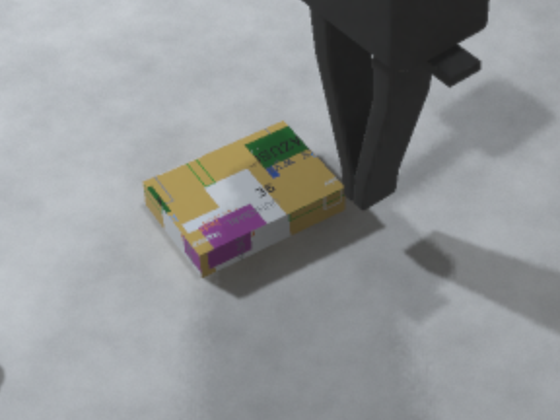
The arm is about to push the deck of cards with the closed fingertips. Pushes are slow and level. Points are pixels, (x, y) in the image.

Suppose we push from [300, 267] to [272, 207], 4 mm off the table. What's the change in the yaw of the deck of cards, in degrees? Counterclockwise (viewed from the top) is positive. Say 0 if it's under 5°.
10

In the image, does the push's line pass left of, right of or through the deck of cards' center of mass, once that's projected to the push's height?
Right of it

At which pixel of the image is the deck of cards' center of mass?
[244, 196]

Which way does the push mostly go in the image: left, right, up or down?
up
